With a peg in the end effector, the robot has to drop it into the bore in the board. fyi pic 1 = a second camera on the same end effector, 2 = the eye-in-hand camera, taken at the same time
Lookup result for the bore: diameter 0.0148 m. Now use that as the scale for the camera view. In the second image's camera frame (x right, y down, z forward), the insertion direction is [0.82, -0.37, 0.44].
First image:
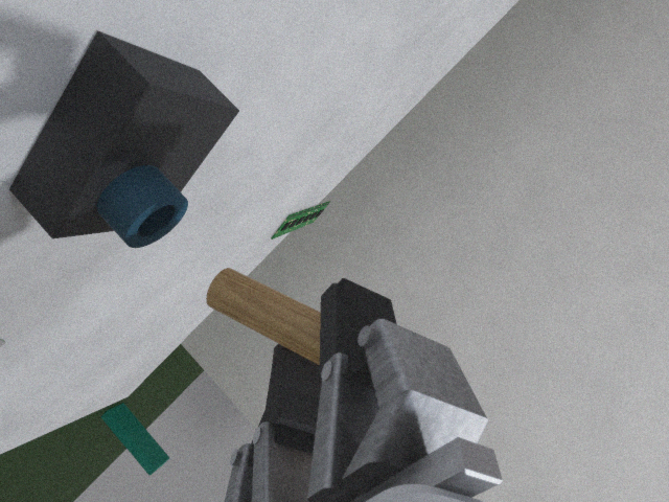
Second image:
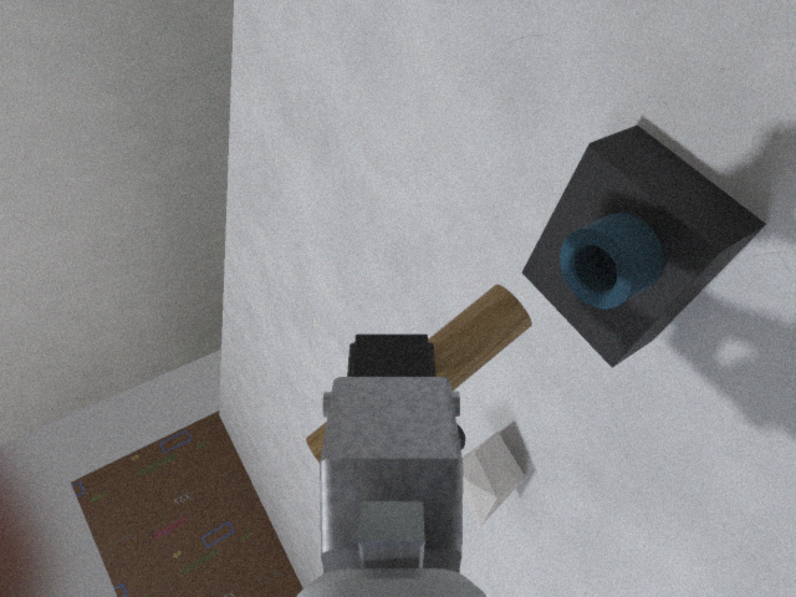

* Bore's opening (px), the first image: (158, 222)
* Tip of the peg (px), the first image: (220, 287)
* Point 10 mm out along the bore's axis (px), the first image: (177, 243)
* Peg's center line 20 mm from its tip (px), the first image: (270, 313)
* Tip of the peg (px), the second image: (512, 305)
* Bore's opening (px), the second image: (593, 269)
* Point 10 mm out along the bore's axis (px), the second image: (570, 282)
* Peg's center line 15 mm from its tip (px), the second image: (469, 341)
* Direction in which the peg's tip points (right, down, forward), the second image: [0.78, -0.62, 0.12]
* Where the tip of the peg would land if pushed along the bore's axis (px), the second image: (590, 265)
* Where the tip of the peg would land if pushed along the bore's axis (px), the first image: (160, 222)
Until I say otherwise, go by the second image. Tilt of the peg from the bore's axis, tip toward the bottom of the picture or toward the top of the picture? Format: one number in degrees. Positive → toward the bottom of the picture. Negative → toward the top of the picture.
-11
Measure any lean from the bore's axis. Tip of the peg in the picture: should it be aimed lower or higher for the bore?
lower
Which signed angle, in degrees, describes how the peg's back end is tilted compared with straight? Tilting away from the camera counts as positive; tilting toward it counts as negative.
+21°
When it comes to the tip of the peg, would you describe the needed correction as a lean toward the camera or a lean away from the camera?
Away
